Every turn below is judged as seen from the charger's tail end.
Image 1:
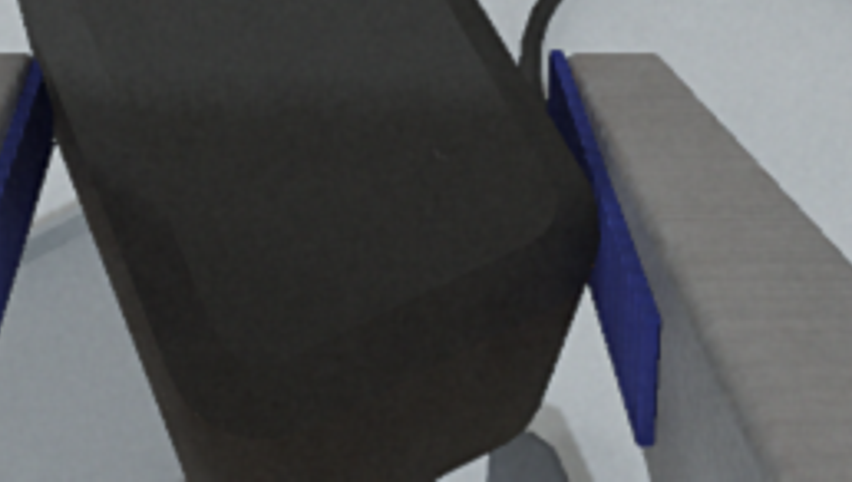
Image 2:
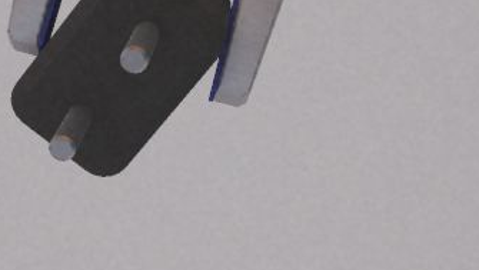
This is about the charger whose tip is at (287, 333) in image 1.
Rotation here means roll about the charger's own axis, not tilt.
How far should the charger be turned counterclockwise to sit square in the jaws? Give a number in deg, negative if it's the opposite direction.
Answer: -25
